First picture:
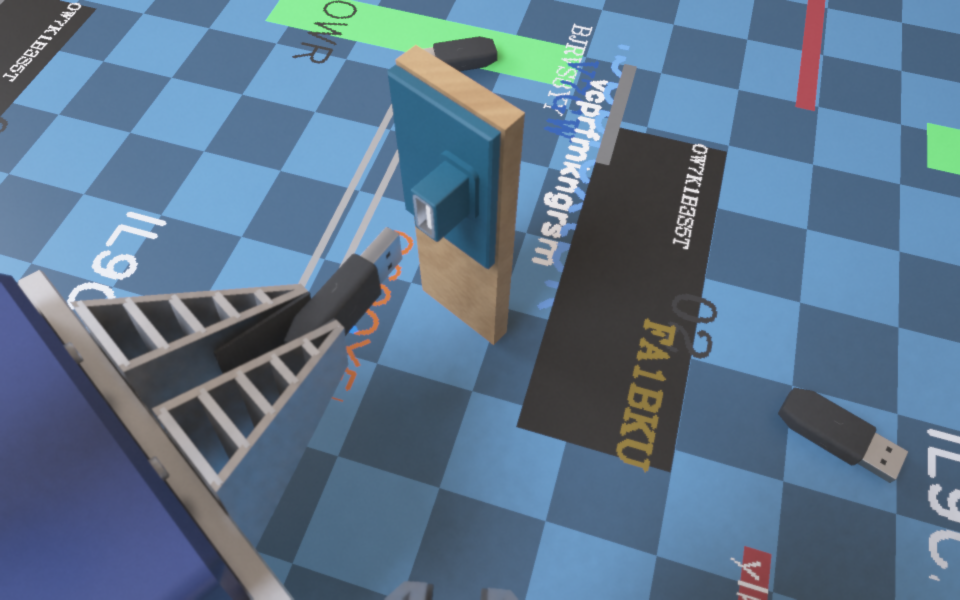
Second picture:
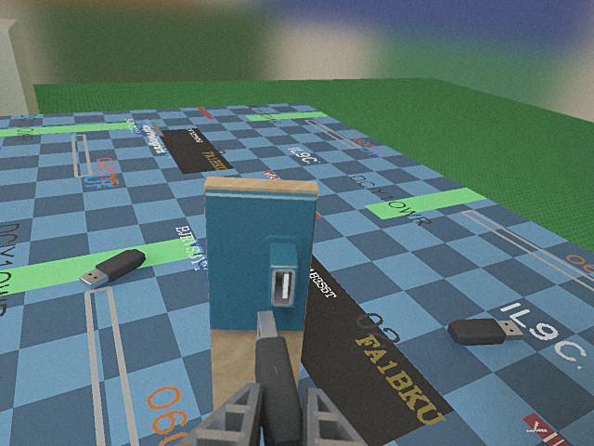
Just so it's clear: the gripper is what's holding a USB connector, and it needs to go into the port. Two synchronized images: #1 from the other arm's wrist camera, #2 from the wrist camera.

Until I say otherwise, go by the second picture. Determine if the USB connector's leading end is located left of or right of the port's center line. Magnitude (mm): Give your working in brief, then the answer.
Tip at x=264, y=325, port at x=282, y=287
Gap along the axis ≈ 6.8 mm
Pushed straight in, it lands at x=264, y=310
Its miss has a component of 18.0 px left
Scale that way ≈ 3.17 px/mm
Offset = 18.0 / 3.17 = 5.7 mm
=> left, 5.7 mm
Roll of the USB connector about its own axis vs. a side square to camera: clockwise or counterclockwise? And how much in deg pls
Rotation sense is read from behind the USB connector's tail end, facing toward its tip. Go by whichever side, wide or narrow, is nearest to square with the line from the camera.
clockwise, 9°
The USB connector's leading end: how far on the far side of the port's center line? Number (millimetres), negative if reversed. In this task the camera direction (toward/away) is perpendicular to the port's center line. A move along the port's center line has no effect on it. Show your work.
The second picture: tip at x=264, y=325, port at x=282, y=287
The first picture: tip at x=394, y=242, port at x=424, y=217
Let g be the gap along the axis, d the offset away from the second picture's camera, and s the offset to the right in the second picture
s ≈ -5.7 mm
In the second picture it looks 11.2 mm out along the axis: 0.62 g + 0.78 d + 0.03 s = 11.2
In the first picture it looks 10.6 mm out along the axis: 0.91 g + 0.35 d - 0.22 s = 10.6
Solving: g = 6.7 mm, d = 9.2 mm
=> 9.2
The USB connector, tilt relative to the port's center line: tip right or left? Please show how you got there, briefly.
Tip at x=264, y=325
30 mm back along its center line: x=279, y=411
If it were straight, that would be at x=261, y=414
The difference has a component of 18.0 px right
At about 4.14 px/mm, that's 18.0 / 4.14 = 4.3 mm
Its tail end leans asin(4.3 / 30) = 8° that way, so its tip points left
=> left
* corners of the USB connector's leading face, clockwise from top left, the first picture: x=386, y=225, x=399, y=233, x=403, y=259, x=390, y=251
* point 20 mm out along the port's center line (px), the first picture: x=369, y=264
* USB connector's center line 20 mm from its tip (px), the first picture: x=349, y=294
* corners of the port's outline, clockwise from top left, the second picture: x=275, y=271, x=292, y=271, x=289, y=303, x=273, y=303
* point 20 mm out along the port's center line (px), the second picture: x=284, y=335
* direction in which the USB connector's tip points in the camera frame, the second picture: [-0.19, -0.48, 0.86]
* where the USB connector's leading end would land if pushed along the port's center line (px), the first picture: x=412, y=227
